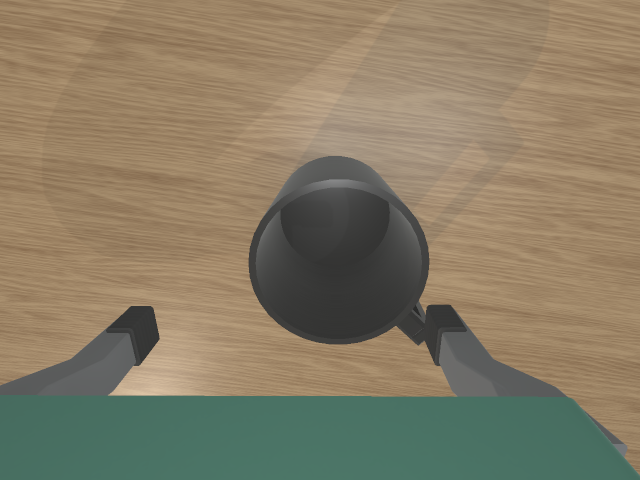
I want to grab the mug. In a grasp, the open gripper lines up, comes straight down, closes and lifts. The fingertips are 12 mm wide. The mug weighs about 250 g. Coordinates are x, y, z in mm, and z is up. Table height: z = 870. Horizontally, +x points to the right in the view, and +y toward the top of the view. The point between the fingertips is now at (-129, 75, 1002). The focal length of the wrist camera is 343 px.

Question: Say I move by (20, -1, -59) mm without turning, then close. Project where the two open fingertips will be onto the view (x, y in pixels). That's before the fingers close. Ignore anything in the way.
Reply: (246, 263) and (433, 261)

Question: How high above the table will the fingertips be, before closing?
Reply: 72 mm

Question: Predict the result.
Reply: It's held firmly, and lifts cleanly.
